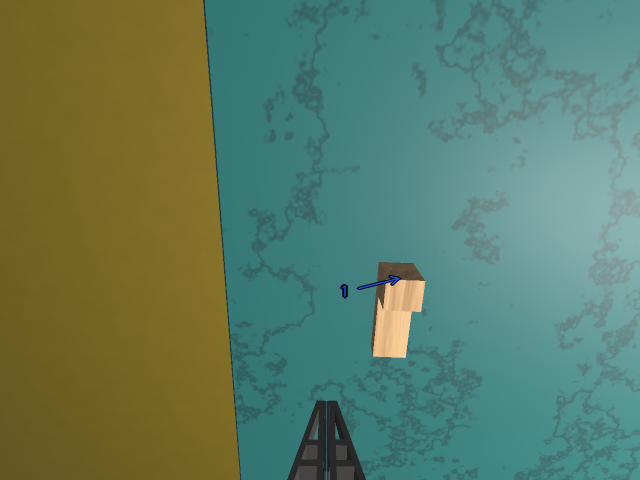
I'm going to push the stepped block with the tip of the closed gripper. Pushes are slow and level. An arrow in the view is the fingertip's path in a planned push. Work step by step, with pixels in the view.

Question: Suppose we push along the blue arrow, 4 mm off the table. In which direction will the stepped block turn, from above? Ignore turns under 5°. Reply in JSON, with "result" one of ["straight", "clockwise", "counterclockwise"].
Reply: Center of mass: (395, 303)
Path: (358, 288) to (398, 278)
Looking along the push, its line passes 19 mm left of the center of mass.
Pushing on the left turns it clockwise.
Answer: {"result": "clockwise"}
